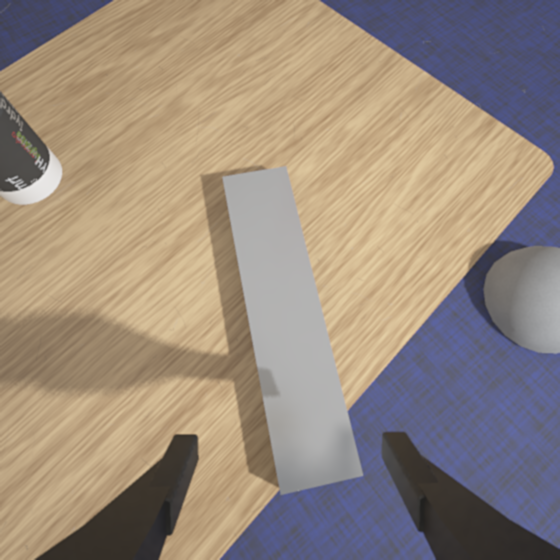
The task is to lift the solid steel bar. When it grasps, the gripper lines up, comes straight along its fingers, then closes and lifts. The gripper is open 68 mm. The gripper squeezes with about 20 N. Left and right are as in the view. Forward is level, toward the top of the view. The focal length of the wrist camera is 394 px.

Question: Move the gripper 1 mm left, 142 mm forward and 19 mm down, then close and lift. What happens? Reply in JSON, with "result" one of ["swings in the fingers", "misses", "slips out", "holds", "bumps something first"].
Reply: {"result": "misses"}
